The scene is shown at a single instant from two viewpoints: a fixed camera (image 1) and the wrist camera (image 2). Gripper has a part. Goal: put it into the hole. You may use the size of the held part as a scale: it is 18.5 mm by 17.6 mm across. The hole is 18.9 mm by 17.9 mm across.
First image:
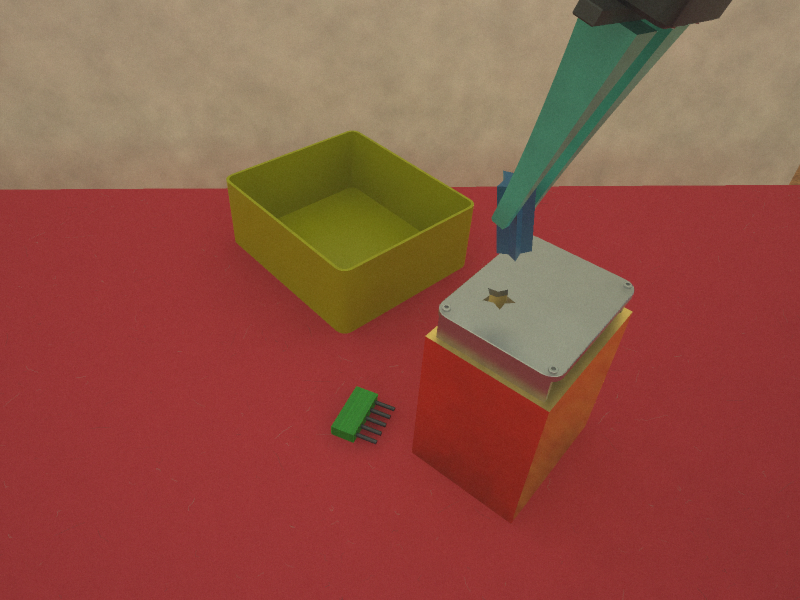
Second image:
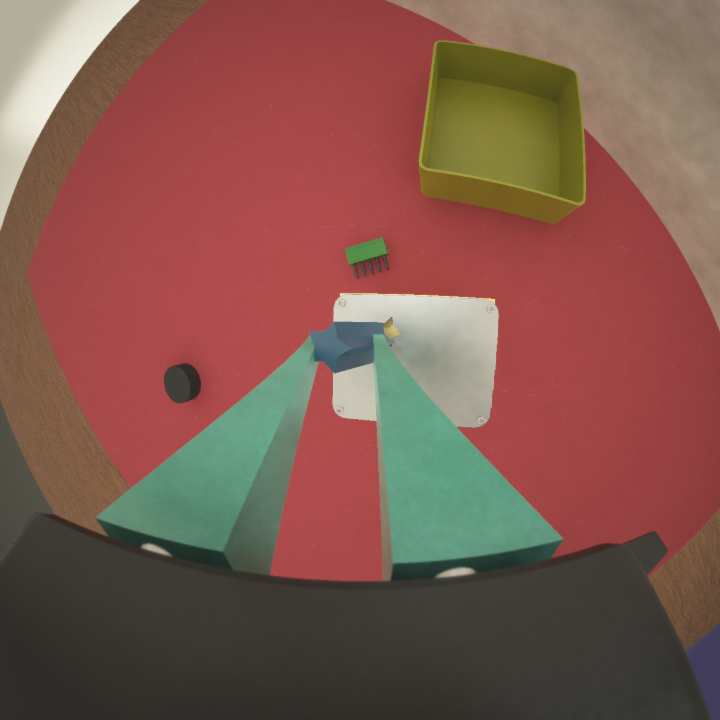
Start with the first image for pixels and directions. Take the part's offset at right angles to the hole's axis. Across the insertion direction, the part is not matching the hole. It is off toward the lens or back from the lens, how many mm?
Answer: Toward the lens, 1.1 mm.
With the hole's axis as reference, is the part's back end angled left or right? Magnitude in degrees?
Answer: Left, 7°
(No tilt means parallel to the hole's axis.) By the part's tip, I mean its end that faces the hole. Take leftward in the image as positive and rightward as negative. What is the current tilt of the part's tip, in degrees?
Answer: -7°
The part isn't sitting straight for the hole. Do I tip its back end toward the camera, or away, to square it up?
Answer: Away
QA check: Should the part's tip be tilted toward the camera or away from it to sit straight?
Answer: The tip should be tilted 11° toward the camera.
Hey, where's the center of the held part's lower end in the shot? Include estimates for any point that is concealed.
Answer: x=513, y=248
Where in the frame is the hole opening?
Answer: x=498, y=297
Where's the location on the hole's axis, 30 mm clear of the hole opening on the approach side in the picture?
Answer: x=507, y=256
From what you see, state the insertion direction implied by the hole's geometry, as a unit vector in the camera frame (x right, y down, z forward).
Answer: [-0.05, 0.73, 0.68]
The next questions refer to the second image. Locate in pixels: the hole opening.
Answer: x=386, y=331
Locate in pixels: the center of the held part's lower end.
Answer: x=376, y=341
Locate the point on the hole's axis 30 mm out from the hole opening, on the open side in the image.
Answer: x=379, y=335
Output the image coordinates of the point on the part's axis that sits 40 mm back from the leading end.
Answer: x=336, y=346
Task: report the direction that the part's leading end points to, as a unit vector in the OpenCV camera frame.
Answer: [0.42, -0.10, 0.90]
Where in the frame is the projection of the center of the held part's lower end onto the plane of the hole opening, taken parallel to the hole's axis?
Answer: x=386, y=335
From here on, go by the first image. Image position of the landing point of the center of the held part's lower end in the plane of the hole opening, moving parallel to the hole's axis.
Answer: x=502, y=300
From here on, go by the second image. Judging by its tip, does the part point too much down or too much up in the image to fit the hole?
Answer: down
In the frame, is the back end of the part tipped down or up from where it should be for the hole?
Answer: up
